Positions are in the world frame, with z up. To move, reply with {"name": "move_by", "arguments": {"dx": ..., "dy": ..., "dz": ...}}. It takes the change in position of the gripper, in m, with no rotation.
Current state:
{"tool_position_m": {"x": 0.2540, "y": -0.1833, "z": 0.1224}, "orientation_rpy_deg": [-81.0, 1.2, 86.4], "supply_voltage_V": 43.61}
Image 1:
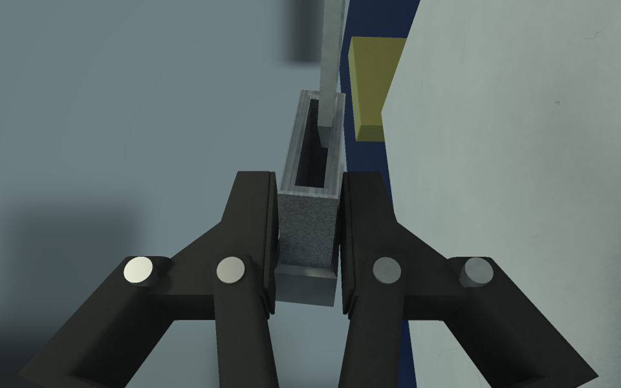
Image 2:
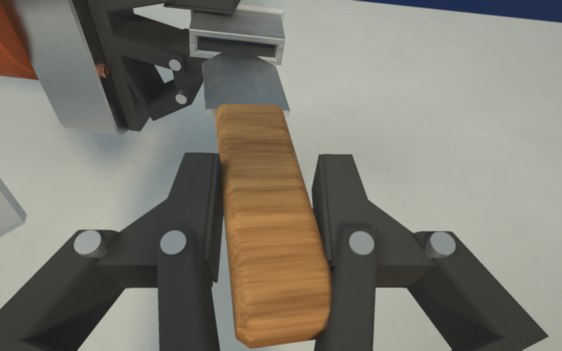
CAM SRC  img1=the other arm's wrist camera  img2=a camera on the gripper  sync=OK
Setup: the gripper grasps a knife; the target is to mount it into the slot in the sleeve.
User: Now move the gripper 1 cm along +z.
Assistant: {"name": "move_by", "arguments": {"dx": 0.0000, "dy": 0.0000, "dz": 0.0100}}
